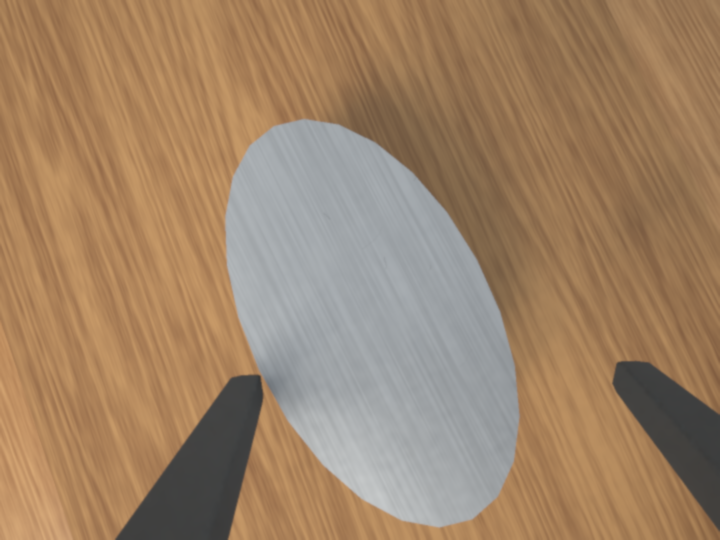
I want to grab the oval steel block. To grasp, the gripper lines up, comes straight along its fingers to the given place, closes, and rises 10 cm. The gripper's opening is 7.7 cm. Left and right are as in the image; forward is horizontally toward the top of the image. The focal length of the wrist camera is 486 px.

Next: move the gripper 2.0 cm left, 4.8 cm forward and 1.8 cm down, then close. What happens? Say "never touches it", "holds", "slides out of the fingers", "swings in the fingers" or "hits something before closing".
slides out of the fingers
